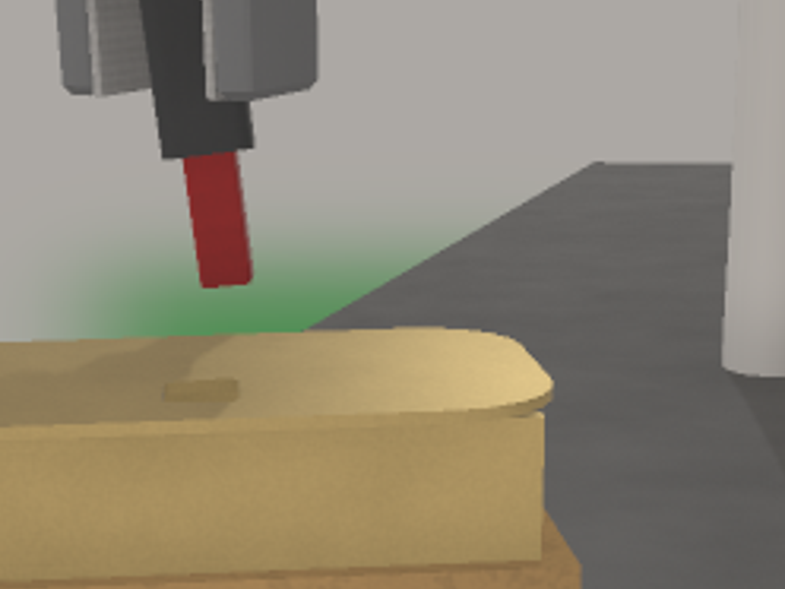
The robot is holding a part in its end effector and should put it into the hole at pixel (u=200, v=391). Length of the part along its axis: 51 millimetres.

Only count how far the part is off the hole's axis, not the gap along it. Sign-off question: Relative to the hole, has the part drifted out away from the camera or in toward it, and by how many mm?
Out away from the camera, 56 mm
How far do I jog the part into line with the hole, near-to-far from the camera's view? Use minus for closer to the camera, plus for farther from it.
-56 mm
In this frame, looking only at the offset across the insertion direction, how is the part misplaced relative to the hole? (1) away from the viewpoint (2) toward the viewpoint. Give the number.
1
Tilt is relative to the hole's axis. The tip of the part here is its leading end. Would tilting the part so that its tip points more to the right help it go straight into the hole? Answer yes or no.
no
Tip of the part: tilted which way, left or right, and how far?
5° to the right
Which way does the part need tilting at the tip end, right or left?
Left
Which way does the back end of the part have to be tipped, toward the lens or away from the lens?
Toward the lens
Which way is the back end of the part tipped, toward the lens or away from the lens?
Away from the lens
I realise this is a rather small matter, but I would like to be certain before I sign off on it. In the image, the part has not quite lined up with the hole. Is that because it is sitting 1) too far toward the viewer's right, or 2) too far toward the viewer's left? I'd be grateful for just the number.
1
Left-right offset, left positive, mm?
-5 mm
